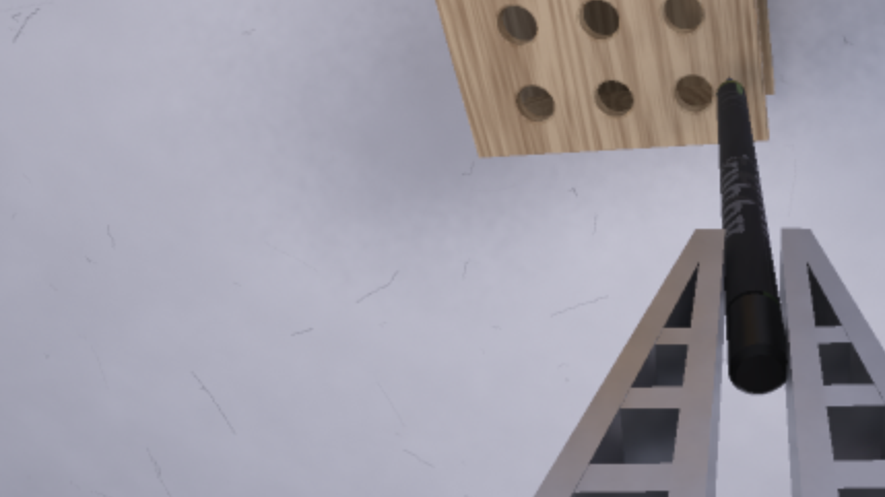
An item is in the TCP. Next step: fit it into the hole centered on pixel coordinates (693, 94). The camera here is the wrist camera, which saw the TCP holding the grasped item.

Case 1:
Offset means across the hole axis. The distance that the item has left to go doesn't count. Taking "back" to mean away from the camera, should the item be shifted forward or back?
back
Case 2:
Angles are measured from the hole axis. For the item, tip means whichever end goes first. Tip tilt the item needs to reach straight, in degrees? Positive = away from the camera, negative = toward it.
-6°
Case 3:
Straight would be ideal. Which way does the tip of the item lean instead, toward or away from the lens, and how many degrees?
Away from the lens, 6°
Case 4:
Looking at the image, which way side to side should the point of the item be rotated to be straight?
Right
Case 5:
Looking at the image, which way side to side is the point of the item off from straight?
Left
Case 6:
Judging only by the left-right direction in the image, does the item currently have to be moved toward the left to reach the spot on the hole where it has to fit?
Yes
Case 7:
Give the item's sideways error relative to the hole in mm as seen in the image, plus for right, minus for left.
+8 mm
